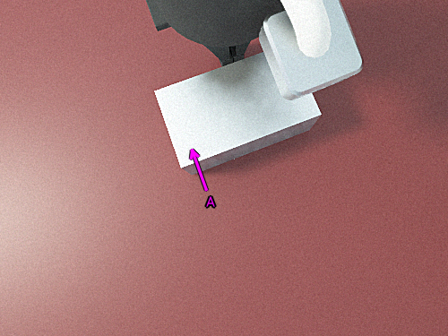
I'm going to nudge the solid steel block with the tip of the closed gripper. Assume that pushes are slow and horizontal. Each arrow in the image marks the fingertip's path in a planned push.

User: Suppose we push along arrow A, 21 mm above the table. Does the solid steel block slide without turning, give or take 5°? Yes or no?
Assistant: No
